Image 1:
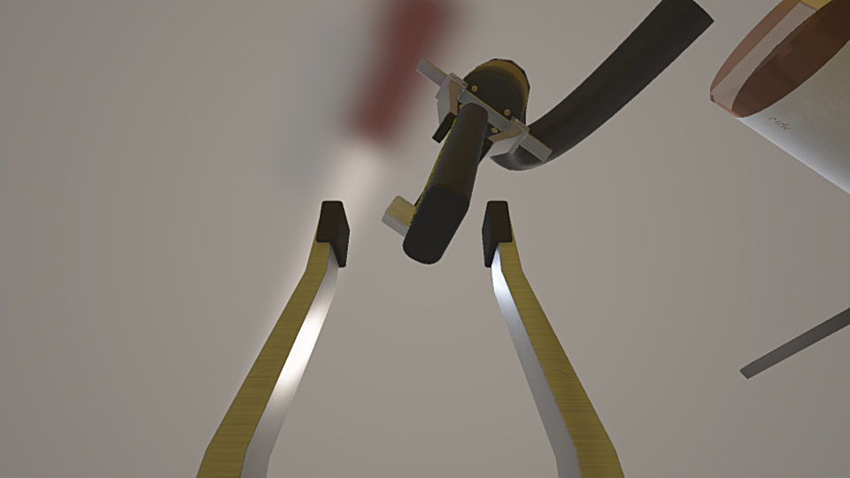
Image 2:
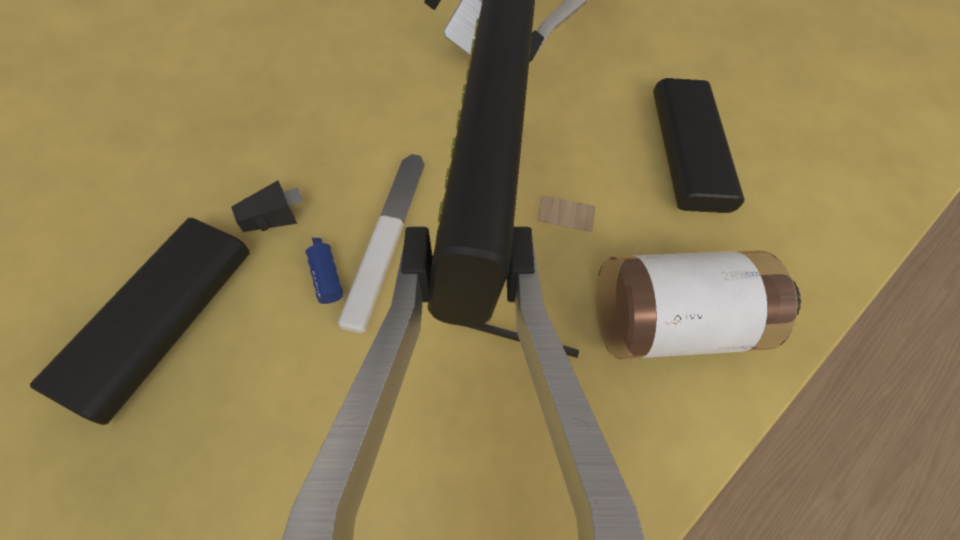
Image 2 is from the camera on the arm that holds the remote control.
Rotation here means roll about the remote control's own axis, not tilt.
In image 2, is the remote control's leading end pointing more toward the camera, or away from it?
away
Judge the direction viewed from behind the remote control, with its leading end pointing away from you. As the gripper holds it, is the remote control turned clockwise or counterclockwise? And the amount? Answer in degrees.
clockwise, 8.0°
